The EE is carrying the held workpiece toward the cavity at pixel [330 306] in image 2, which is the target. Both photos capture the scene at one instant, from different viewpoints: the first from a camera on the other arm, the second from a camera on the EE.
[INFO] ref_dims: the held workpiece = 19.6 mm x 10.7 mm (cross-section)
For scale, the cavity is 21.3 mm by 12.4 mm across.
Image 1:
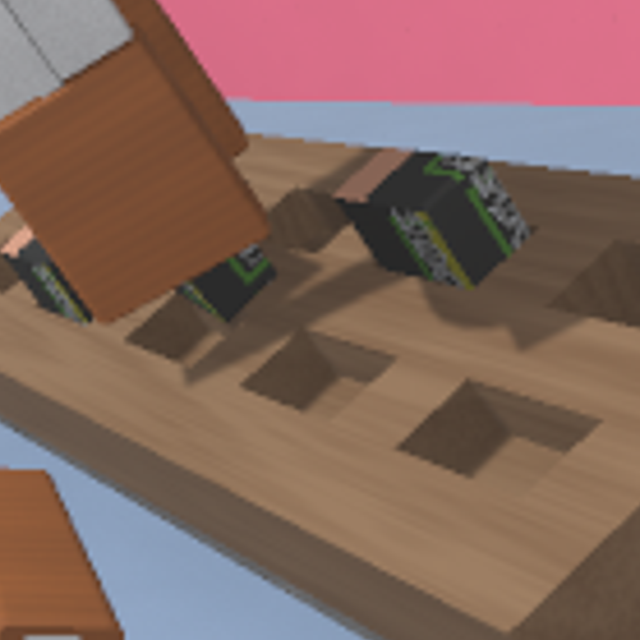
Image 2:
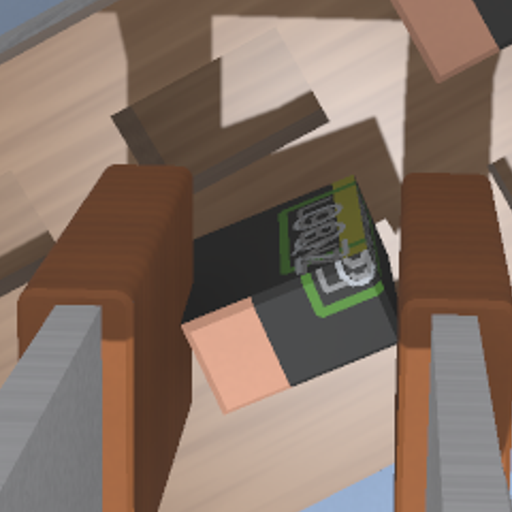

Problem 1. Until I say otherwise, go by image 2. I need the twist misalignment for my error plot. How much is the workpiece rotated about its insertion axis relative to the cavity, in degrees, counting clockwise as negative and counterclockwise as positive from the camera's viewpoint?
-7°
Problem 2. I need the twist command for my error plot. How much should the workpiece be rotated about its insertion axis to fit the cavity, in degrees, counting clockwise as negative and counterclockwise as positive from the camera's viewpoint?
7°
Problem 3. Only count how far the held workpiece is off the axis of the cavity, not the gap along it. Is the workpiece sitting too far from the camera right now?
No
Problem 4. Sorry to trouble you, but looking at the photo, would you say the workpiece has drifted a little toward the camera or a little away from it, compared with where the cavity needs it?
toward
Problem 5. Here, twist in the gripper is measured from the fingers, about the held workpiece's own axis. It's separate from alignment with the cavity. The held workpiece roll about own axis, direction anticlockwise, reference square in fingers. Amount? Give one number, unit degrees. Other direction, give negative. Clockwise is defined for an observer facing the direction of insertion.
23
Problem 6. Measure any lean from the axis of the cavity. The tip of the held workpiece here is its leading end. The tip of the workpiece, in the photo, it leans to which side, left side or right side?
left
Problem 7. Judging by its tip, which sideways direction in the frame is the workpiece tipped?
Left
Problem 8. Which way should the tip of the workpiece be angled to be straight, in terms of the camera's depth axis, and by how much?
Away from the camera, 2°
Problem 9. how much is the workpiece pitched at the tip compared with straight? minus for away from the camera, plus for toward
+2°
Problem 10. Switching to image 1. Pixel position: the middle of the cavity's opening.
(184, 326)
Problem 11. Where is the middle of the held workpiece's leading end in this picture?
(223, 282)
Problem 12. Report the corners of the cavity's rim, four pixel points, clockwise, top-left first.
(122, 340), (179, 289), (252, 312), (190, 367)
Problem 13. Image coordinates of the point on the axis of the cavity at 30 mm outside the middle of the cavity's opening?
(74, 173)
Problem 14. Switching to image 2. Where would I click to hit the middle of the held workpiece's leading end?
(290, 245)
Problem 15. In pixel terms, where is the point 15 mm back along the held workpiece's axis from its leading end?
(293, 307)
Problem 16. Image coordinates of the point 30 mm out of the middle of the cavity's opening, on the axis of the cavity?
(314, 437)
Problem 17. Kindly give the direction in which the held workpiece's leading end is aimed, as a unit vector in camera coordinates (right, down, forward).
[-0.10, -0.22, 0.97]
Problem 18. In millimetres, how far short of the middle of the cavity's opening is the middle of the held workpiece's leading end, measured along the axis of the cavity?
1 mm
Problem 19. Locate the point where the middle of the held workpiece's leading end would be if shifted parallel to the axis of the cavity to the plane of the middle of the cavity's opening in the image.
(291, 241)
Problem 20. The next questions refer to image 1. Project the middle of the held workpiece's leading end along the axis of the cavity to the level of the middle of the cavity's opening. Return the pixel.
(227, 288)
